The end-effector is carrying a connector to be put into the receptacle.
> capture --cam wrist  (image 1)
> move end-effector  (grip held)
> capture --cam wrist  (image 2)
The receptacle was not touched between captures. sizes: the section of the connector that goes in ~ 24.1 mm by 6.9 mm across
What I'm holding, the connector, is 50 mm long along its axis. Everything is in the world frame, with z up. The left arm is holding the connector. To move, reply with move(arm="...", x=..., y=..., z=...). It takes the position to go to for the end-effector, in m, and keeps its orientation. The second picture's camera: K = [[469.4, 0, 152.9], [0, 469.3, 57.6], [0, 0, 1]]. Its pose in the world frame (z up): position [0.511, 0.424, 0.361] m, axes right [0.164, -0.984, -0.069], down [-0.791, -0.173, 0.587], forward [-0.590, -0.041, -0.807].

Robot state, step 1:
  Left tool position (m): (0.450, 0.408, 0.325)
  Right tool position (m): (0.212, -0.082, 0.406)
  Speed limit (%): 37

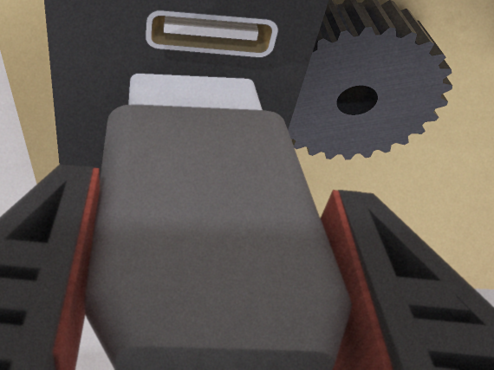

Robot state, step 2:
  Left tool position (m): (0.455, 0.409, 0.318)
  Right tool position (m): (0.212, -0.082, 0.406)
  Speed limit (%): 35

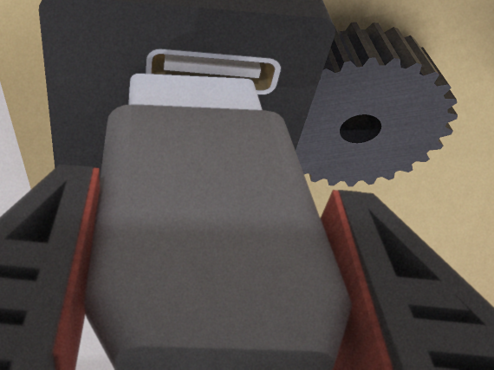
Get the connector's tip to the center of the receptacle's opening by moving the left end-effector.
move(arm="left", x=0.457, y=0.405, z=0.314)

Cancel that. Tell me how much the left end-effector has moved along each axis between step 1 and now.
(0.005, 0.001, -0.007)
